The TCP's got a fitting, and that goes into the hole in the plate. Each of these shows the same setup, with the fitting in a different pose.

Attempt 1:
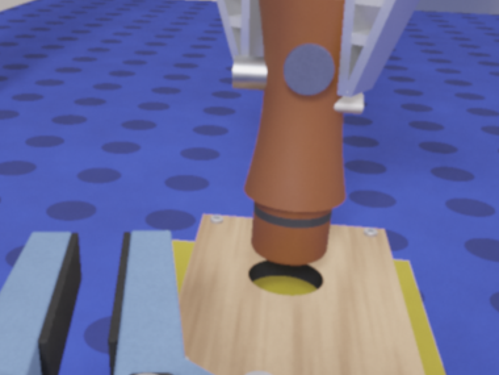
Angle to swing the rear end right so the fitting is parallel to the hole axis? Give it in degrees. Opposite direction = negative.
0
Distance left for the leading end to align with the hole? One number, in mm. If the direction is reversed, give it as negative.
0.0
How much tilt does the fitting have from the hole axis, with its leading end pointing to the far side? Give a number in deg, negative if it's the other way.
0
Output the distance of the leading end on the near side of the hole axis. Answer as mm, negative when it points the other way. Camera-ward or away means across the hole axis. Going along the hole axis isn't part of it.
0.0
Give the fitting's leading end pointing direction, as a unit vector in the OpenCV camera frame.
[-0.03, 0.91, 0.42]

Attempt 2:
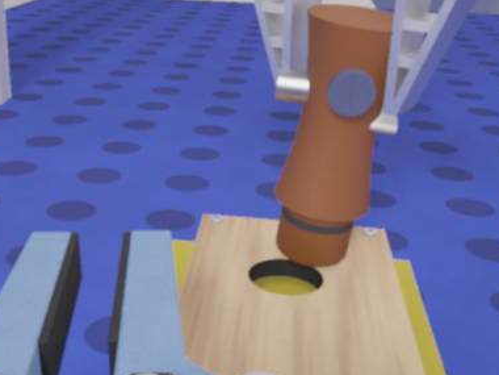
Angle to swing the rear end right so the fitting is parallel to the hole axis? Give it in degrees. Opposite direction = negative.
-5
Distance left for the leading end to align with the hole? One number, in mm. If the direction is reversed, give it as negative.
6.7
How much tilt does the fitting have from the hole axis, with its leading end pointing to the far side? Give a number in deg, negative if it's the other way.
4
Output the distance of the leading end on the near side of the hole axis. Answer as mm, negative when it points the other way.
-14.2
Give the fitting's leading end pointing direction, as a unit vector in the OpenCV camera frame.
[-0.10, 0.87, 0.49]

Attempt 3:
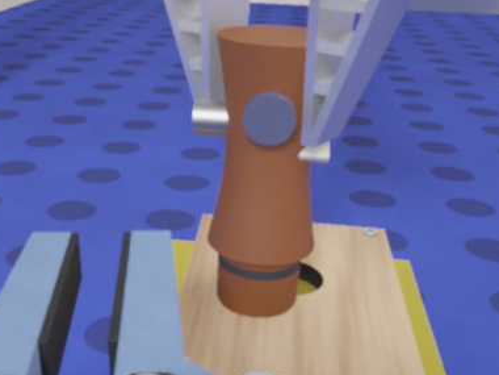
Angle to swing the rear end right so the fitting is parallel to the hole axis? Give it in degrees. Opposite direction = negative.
0
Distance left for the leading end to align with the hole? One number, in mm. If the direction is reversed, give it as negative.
-8.2
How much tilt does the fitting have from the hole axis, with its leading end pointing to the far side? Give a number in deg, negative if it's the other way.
0
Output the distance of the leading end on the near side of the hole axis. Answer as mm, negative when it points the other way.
16.3
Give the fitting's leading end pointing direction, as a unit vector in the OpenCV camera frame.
[-0.03, 0.90, 0.42]

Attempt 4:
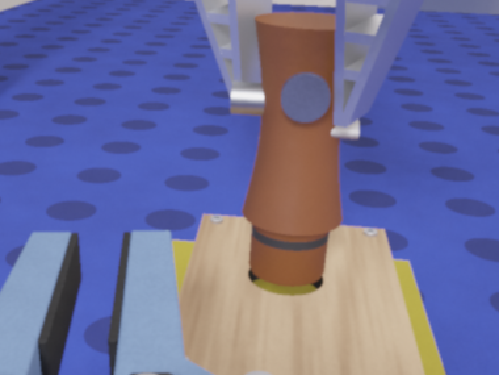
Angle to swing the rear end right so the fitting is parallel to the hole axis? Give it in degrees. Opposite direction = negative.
0
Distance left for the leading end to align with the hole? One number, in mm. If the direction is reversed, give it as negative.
-0.1
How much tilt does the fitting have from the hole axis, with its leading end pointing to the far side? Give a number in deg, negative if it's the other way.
0
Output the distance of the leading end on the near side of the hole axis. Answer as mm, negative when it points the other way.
0.1
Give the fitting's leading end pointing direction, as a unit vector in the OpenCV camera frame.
[-0.03, 0.91, 0.42]

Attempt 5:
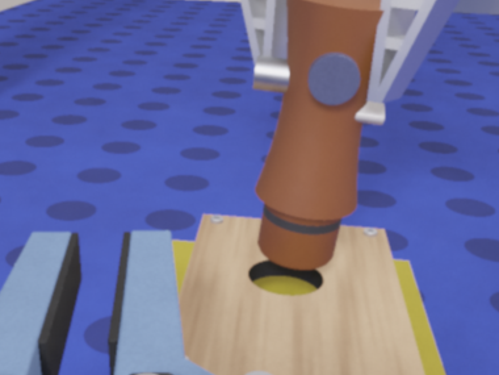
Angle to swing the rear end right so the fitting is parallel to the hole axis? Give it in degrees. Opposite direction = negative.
-4
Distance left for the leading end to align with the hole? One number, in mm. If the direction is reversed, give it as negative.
1.9
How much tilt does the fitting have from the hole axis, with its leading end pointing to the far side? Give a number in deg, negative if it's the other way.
3
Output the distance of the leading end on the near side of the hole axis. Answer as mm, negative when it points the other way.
0.6
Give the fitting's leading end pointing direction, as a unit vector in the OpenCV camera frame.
[-0.10, 0.87, 0.48]

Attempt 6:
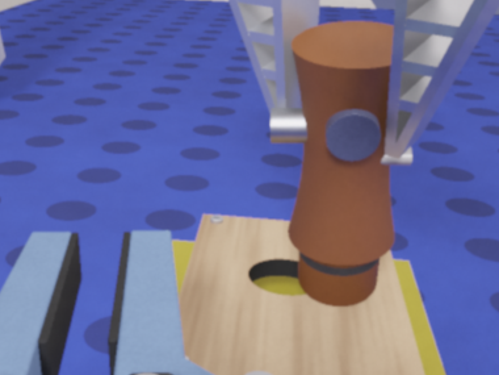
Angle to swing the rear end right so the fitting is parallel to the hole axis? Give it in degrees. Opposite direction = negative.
3
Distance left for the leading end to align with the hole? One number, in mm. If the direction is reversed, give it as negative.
15.4
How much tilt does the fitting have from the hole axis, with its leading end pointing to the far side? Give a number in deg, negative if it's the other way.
12
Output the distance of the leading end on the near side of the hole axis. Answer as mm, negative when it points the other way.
3.8
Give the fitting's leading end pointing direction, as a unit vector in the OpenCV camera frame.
[0.07, 0.81, 0.58]

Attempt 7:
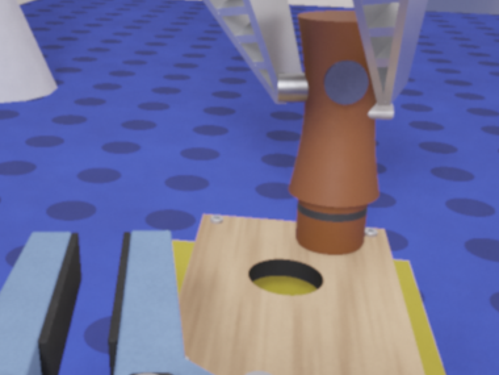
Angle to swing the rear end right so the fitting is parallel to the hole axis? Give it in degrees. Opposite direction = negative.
2
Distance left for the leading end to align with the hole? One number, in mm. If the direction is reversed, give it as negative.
12.5
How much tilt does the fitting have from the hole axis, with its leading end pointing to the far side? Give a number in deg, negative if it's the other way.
-1
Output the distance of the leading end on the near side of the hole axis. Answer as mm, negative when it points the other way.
-27.2
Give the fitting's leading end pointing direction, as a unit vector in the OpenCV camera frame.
[0.01, 0.92, 0.40]

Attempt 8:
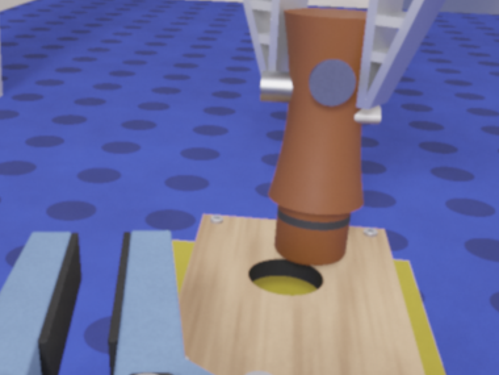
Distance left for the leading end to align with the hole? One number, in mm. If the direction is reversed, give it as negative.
6.5
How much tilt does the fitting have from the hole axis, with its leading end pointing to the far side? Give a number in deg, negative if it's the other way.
-3
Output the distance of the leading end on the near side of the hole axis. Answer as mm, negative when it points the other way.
-13.8
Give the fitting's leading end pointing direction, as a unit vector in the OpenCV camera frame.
[-0.03, 0.92, 0.38]
